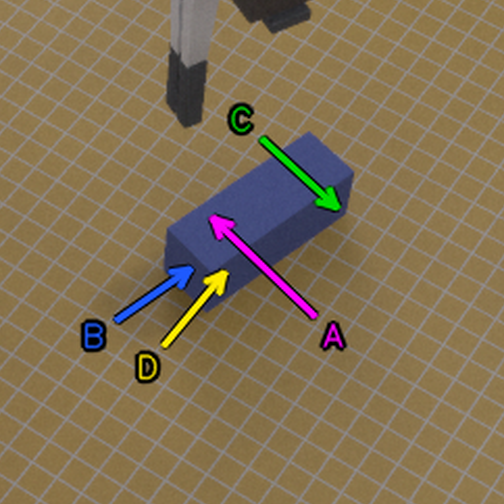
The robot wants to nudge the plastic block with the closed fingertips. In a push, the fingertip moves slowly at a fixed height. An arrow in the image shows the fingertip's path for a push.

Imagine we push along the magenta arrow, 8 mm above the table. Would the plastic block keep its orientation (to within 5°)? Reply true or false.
false
